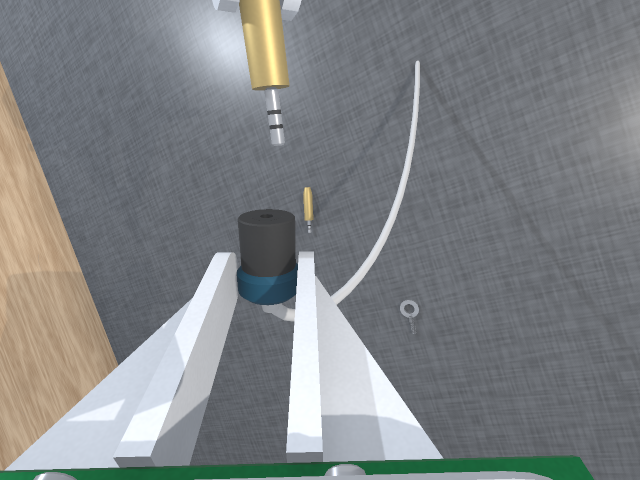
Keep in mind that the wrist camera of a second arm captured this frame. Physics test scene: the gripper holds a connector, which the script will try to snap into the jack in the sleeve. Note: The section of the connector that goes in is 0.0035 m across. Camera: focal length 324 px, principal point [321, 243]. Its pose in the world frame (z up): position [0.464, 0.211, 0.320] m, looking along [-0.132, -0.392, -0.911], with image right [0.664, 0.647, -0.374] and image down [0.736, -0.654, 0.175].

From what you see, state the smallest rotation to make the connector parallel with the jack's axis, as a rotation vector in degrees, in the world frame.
[-2, 0, -6]
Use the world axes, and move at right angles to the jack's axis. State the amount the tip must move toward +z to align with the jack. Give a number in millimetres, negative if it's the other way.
+3.9
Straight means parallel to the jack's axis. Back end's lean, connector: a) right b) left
b
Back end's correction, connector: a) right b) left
a
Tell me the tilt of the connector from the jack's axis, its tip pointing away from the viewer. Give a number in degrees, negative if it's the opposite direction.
-2
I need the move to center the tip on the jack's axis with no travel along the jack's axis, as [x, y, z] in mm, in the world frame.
[-1.4, -1.9, 3.9]
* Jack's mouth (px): [266, 216]
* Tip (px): [278, 145]
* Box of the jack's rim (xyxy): [259, 214, 273, 218]
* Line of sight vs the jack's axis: 74°
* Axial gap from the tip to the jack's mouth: 18.9 mm
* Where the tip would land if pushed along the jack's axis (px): [280, 213]
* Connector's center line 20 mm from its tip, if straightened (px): [276, 60]
